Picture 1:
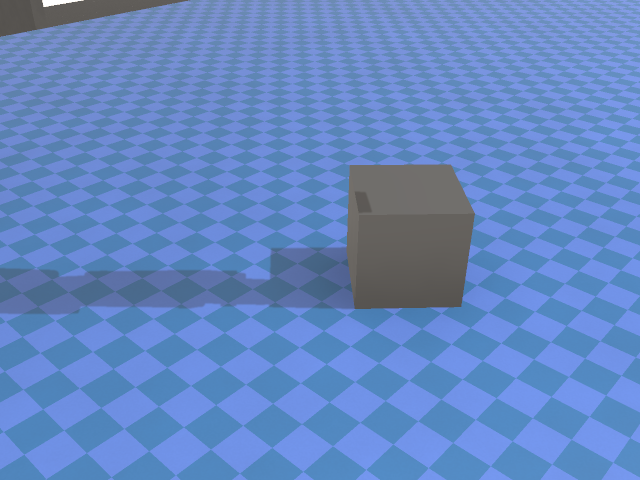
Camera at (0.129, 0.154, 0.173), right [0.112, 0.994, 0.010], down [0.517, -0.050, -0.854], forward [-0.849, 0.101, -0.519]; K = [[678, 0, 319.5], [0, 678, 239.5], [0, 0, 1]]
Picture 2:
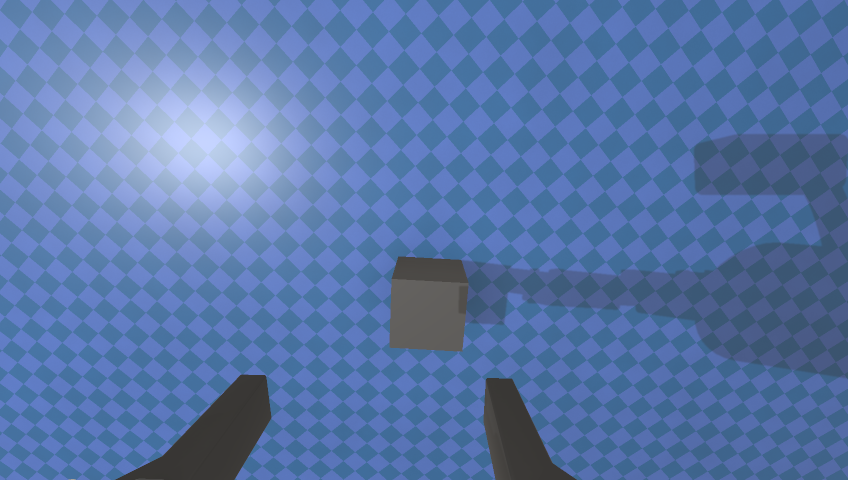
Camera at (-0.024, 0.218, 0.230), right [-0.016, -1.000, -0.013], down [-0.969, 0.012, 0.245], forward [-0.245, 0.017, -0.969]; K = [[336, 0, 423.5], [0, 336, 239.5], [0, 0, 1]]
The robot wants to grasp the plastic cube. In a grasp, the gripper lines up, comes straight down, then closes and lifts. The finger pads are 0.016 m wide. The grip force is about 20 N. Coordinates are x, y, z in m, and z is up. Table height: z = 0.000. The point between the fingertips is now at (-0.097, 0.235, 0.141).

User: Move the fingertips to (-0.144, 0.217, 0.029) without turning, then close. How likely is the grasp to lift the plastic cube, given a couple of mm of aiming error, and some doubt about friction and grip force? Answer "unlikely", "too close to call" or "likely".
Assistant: likely
